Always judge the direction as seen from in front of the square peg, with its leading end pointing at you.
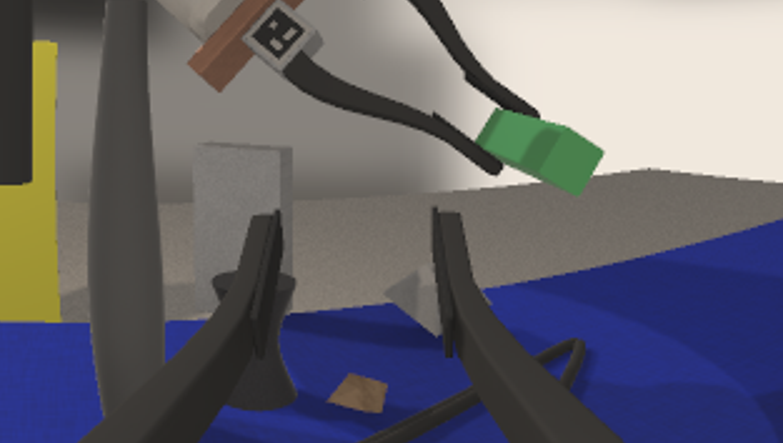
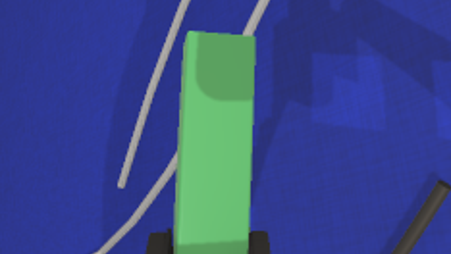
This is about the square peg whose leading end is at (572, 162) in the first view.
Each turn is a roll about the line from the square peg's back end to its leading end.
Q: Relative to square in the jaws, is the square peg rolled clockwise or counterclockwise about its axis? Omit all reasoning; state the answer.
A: counterclockwise
